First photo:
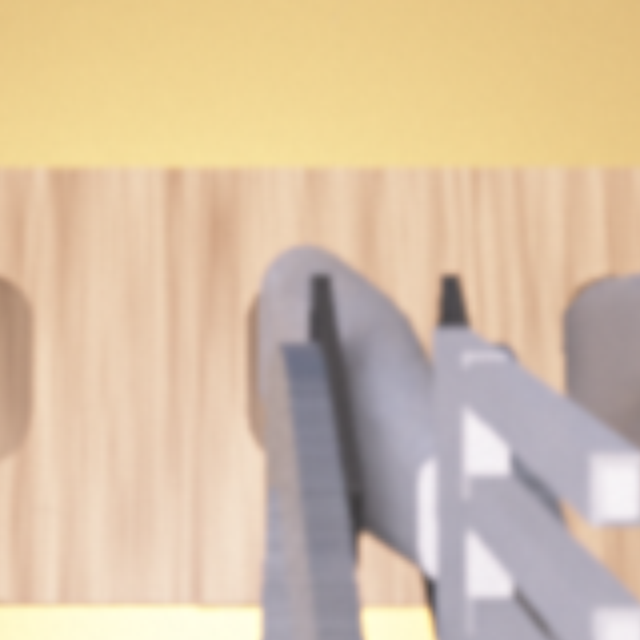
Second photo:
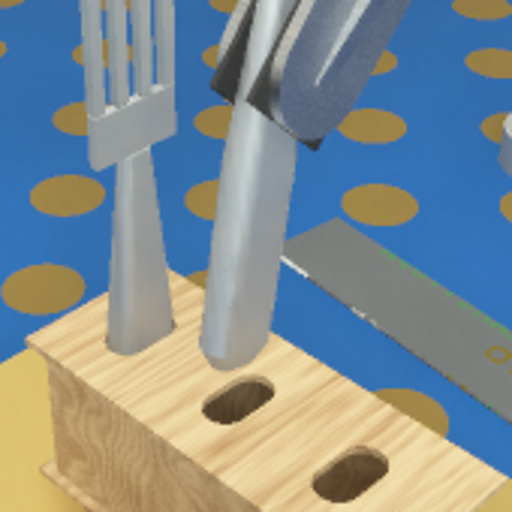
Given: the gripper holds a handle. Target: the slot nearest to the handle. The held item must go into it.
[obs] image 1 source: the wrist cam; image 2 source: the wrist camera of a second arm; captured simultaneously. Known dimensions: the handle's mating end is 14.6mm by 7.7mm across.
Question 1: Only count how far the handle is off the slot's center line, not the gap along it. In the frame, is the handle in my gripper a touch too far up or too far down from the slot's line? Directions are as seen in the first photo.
up
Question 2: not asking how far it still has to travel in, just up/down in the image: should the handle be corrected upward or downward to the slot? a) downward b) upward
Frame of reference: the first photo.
a
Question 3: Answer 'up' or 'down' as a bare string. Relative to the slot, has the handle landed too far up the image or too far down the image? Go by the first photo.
up
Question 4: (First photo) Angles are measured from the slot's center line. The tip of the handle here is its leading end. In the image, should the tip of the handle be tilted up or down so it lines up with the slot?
down
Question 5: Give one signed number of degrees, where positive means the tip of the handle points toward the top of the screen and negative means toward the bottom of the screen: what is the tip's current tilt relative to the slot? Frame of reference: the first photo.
13.0
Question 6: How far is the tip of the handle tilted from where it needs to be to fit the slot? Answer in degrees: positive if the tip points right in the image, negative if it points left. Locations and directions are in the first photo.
-3.7°
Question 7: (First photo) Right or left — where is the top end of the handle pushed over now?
It is pushed over to the right.
